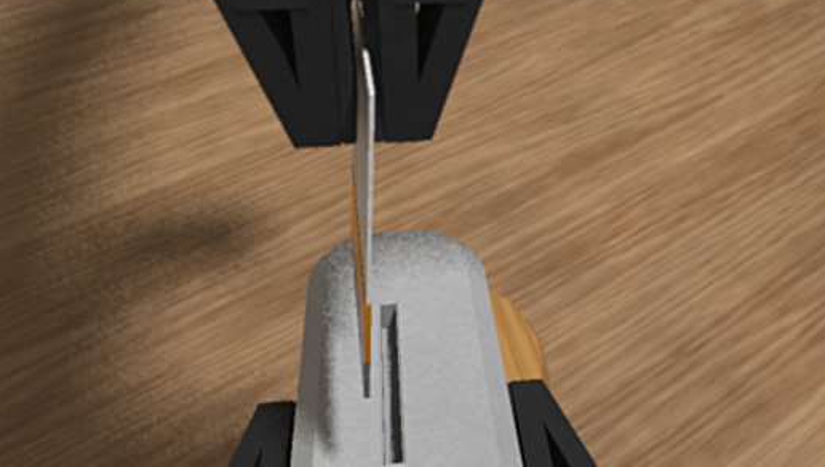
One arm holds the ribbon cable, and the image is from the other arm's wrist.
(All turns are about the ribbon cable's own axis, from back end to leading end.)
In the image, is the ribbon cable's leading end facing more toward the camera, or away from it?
Away

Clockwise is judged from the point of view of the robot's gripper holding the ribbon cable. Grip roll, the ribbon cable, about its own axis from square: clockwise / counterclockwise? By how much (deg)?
Counterclockwise, 3.7°

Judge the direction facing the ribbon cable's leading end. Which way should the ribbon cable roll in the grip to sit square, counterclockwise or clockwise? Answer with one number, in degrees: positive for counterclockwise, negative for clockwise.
3.7
